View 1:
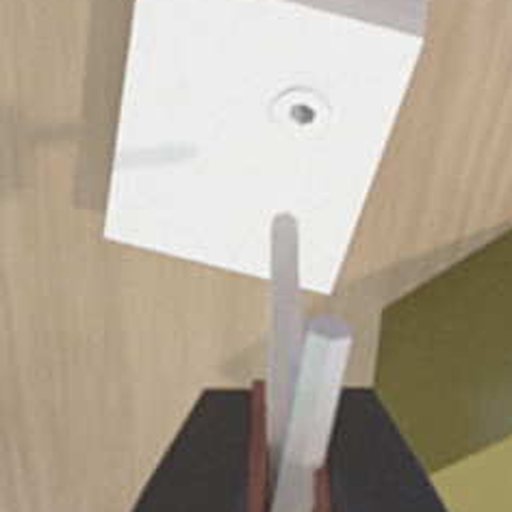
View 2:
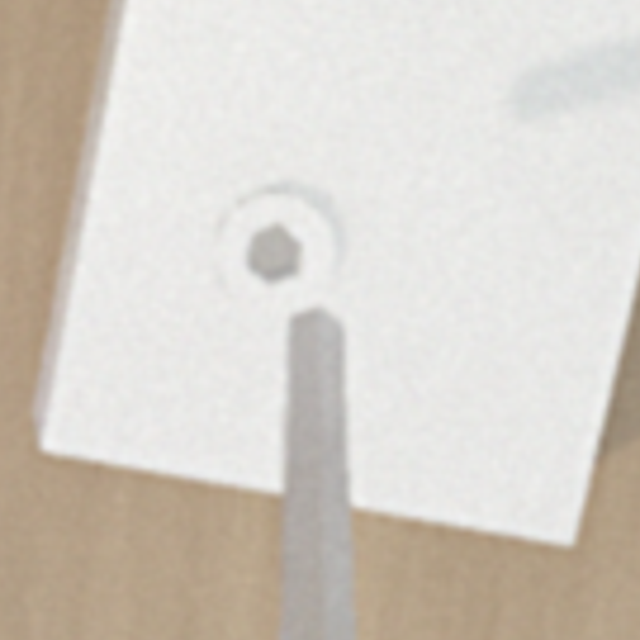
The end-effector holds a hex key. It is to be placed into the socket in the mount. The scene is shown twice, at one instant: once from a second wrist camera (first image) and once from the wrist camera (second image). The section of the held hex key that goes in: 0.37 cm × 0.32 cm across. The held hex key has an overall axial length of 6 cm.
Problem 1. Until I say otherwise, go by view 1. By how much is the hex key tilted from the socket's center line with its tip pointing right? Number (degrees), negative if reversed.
-5

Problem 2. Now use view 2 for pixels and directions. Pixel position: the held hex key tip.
[314, 331]

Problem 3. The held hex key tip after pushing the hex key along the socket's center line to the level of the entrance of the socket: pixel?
[262, 274]

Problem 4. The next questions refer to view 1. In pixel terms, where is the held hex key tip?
[284, 223]

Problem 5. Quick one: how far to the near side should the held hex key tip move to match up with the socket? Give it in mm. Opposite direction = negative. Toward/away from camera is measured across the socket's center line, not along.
-1.4

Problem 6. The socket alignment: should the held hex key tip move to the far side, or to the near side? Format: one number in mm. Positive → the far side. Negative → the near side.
1.4

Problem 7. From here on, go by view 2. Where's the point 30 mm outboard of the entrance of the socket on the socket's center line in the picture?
[348, 327]

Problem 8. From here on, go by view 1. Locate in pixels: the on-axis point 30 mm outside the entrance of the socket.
[269, 267]

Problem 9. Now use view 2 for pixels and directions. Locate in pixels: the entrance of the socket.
[275, 254]

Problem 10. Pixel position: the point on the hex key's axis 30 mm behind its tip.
[317, 613]

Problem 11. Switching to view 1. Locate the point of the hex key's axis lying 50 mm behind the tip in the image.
[285, 470]

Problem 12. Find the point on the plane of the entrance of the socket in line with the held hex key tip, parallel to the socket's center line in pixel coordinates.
[308, 108]

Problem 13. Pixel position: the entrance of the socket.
[301, 115]

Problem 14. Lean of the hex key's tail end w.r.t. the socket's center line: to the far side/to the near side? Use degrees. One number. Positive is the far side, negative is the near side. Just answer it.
-18

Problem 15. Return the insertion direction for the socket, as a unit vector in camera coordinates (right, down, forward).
[0.14, -0.76, 0.64]

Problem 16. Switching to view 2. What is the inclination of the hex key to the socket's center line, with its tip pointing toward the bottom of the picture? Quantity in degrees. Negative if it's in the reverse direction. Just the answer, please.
-17
